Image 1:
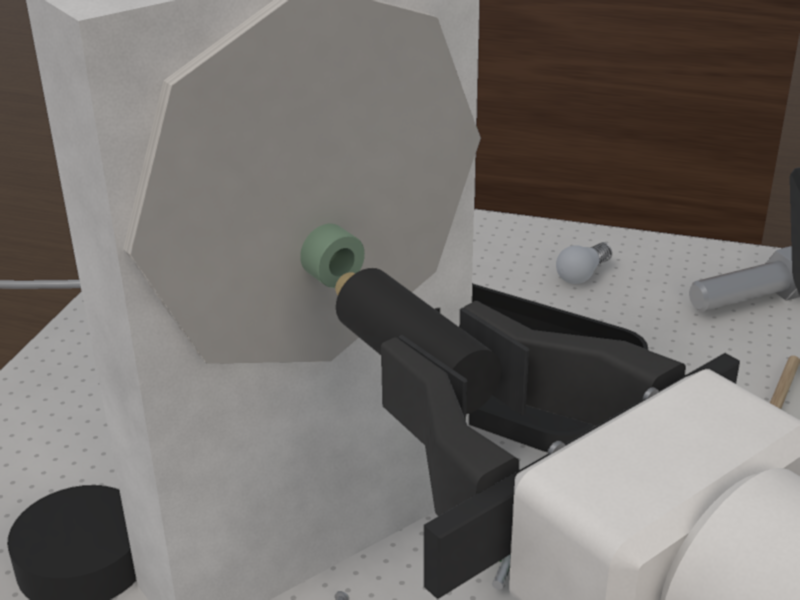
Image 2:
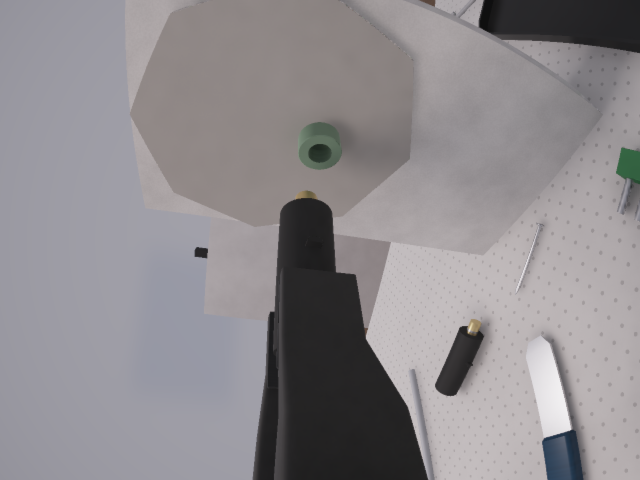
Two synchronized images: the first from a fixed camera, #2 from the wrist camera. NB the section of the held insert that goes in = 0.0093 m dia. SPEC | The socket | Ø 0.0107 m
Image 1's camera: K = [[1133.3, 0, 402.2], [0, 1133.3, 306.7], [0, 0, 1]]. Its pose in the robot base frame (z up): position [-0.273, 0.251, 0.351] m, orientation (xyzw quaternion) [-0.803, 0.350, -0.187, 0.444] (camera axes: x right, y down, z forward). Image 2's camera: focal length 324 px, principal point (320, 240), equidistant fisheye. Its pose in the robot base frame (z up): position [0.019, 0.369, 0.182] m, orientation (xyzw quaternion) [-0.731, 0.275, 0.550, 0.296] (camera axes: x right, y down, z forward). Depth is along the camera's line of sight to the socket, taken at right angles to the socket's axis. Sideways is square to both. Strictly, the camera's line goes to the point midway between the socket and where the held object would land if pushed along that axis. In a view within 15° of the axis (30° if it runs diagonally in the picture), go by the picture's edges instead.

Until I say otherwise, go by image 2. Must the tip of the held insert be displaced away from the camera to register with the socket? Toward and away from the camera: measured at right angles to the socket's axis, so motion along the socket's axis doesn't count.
no
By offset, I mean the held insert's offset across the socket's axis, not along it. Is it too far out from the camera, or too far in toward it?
Too far out from the camera, 9.3 mm.
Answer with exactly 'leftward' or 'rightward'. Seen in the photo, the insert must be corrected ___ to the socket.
rightward
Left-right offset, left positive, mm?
6.5 mm
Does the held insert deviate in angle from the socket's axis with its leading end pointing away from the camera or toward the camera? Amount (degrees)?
toward, 2 degrees
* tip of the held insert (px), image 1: (347, 284)
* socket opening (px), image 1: (341, 262)
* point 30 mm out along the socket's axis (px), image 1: (394, 298)
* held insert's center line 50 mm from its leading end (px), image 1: (438, 356)
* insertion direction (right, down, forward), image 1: [-0.60, -0.42, 0.68]
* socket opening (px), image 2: (319, 153)
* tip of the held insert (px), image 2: (306, 197)
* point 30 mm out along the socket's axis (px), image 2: (322, 200)
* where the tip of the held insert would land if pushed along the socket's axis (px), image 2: (306, 169)
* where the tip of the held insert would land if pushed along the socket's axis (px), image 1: (315, 262)
